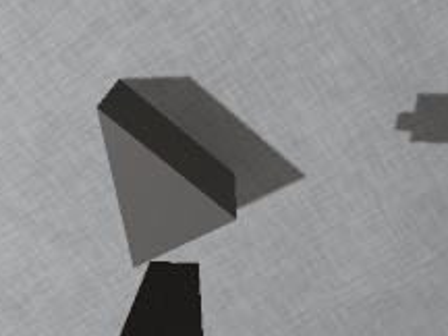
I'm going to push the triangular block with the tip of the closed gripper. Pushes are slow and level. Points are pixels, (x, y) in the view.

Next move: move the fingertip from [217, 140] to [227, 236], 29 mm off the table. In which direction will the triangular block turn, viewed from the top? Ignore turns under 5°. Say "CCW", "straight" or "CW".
CW
